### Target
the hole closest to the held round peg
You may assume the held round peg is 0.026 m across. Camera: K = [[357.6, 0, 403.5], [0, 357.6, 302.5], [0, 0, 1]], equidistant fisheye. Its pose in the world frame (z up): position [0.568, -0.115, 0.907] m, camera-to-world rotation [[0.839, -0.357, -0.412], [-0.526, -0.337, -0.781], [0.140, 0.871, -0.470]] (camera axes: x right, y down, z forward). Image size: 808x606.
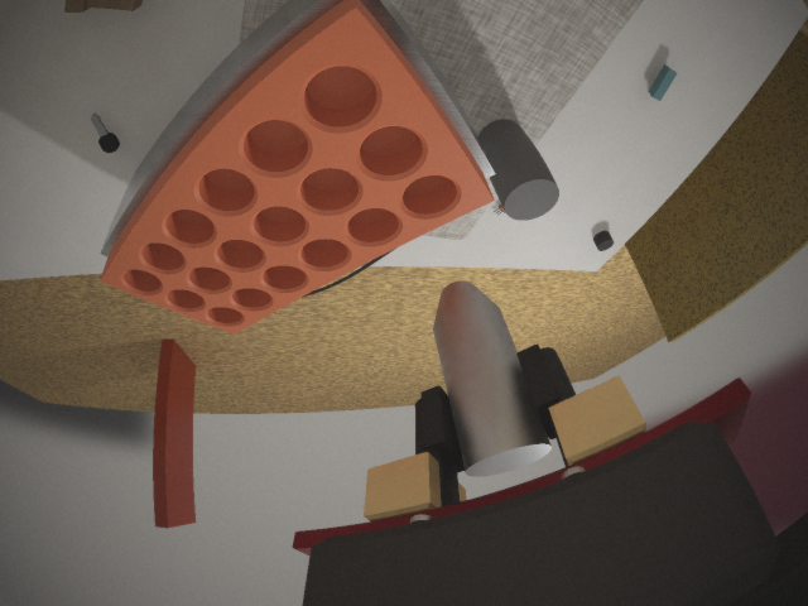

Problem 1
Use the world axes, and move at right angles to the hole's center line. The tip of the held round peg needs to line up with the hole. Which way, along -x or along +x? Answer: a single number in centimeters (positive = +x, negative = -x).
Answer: -0.5

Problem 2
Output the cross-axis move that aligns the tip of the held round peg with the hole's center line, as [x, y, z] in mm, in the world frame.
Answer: [-4.7, -10.5, 0.0]

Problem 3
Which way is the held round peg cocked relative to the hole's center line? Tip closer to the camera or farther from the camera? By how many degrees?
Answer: Farther, 14.0 degrees

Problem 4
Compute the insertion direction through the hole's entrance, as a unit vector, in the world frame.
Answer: [0.00, 0.00, -1.00]

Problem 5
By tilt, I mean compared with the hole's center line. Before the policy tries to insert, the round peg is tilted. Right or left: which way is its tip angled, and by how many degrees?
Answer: Left, 3.3 degrees

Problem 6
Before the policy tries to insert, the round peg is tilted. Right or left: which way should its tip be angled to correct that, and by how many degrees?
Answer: Right, 3.3 degrees

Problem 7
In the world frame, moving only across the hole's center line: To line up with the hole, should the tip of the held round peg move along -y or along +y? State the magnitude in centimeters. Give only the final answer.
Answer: -y, 1.1 cm

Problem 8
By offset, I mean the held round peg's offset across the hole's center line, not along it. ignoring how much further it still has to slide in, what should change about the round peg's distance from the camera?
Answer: make it farther

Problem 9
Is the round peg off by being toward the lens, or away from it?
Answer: Toward the lens, 11 mm.
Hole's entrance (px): (430, 198)
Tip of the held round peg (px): (458, 293)
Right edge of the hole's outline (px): (457, 191)
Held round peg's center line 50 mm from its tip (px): (493, 408)
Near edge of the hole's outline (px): (425, 179)
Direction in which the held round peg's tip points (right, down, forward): [-0.13, -0.73, 0.67]
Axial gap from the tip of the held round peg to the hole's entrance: 6.4 cm
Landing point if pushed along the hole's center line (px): (428, 182)
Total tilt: 14.4 degrees
